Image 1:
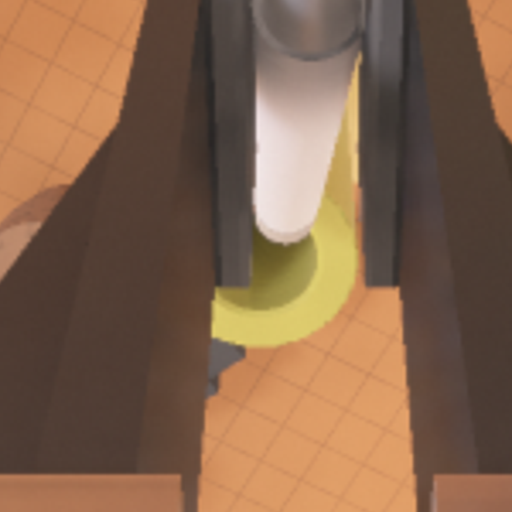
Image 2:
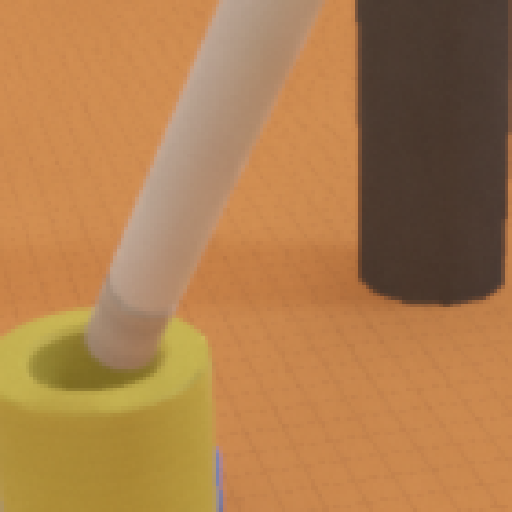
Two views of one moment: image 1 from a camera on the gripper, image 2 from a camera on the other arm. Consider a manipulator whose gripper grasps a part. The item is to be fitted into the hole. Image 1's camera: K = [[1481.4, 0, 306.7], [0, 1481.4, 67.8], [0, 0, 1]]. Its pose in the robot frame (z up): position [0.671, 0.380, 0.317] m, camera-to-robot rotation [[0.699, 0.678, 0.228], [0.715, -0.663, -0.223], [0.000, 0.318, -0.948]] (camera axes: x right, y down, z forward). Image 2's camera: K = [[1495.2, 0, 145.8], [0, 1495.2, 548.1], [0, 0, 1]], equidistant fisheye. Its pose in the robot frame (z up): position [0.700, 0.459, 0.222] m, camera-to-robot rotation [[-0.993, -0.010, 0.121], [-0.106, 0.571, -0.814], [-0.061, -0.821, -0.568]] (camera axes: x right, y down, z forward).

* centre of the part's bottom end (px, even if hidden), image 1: (285, 214)
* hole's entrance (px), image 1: (259, 260)
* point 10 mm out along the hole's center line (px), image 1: (256, 297)
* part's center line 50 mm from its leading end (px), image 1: (295, 131)
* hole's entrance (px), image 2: (94, 355)
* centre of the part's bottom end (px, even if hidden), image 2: (118, 345)
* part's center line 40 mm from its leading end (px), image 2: (244, 61)
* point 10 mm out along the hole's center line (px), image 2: (87, 270)
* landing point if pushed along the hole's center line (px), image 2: (122, 394)
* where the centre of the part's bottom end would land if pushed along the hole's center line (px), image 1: (286, 195)

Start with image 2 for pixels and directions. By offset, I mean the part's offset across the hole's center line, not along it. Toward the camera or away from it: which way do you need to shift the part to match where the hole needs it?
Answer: Away

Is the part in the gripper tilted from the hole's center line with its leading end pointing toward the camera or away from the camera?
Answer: away

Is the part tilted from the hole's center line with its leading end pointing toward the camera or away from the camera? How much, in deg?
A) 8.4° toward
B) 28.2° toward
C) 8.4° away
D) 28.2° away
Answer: D
